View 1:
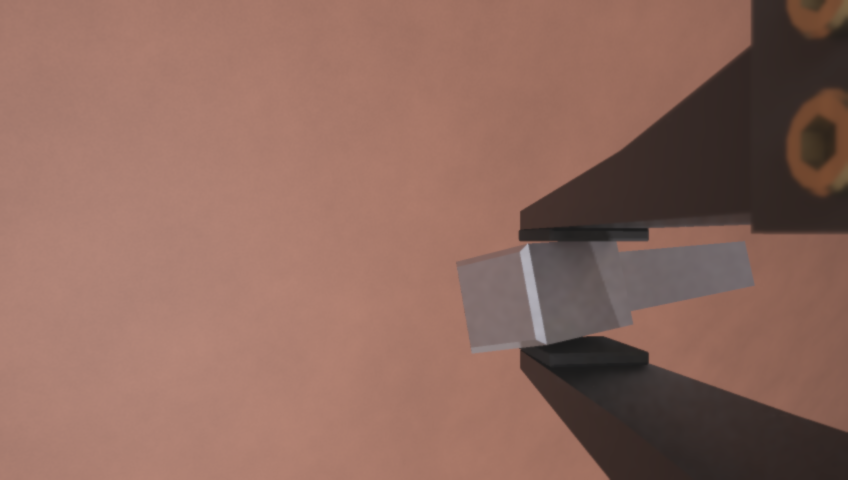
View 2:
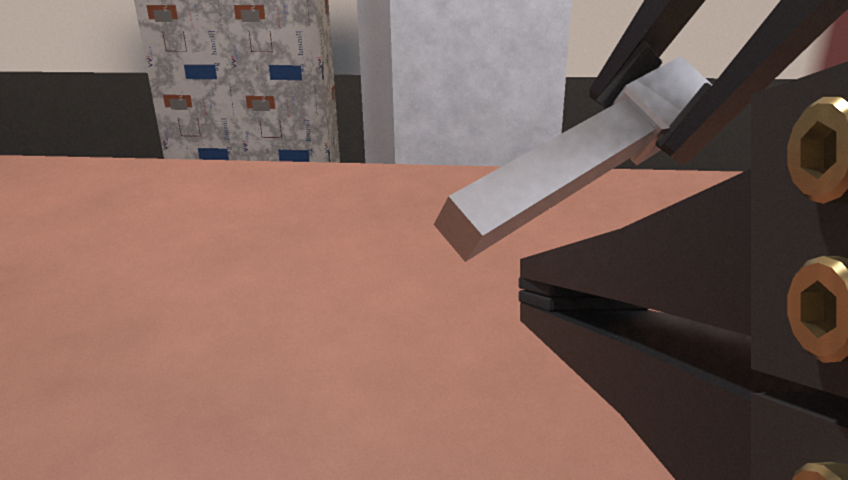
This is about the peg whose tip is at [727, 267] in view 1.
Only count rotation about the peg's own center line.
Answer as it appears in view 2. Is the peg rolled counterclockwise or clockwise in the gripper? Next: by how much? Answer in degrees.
Clockwise, 12 deg
